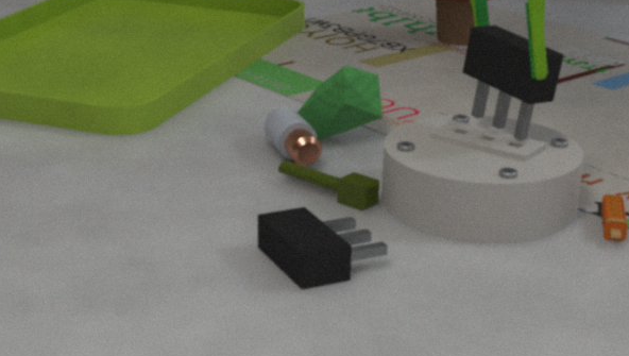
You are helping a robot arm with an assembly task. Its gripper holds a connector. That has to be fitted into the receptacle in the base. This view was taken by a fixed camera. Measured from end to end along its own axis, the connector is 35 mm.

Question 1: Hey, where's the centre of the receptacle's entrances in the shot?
(487, 136)
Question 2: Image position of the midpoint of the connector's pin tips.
(498, 127)
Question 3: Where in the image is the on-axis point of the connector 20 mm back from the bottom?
(508, 78)
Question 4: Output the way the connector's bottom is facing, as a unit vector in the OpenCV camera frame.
[-0.14, 0.90, 0.42]
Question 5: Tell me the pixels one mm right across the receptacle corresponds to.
2.6
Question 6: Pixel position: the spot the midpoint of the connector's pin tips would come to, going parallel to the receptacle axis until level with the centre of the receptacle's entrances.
(497, 132)
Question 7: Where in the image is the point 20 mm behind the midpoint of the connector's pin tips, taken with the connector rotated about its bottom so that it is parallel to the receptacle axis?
(502, 77)
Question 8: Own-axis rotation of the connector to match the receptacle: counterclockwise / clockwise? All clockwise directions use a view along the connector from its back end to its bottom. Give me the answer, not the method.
counterclockwise
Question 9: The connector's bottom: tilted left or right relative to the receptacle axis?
left
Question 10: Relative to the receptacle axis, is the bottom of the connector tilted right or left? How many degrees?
7° left
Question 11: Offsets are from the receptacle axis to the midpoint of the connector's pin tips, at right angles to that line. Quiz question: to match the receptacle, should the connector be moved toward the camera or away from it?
Toward it
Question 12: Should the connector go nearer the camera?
Yes
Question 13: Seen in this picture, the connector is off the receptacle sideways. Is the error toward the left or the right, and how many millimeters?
Toward the right, 3.7 mm
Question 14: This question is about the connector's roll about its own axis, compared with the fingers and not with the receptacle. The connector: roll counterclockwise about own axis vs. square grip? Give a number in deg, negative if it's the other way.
17
